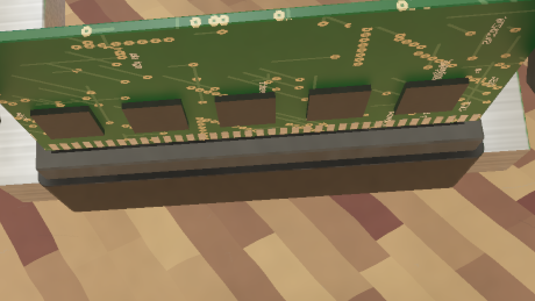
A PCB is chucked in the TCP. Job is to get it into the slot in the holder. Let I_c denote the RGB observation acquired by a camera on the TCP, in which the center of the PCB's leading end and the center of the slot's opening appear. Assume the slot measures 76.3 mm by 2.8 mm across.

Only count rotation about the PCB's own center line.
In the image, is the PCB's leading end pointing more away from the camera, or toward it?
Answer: Away
